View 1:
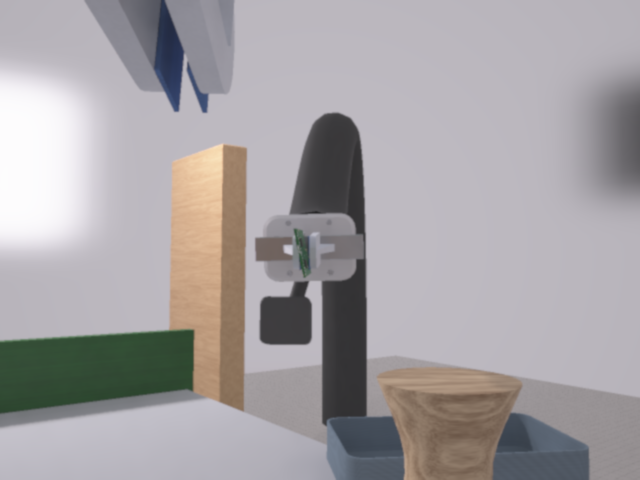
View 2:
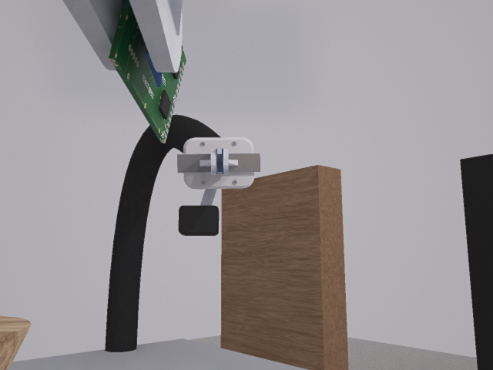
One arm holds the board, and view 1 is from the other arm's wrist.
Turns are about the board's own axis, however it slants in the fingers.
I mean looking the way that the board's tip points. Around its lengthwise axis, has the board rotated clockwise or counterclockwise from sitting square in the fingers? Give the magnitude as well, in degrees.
10.2° clockwise
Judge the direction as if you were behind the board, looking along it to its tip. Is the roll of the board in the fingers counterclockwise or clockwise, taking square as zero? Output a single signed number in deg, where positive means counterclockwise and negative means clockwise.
-10.2
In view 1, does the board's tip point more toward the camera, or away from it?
Toward
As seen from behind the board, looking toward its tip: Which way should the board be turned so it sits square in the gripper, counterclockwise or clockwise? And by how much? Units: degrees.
10.2° counterclockwise
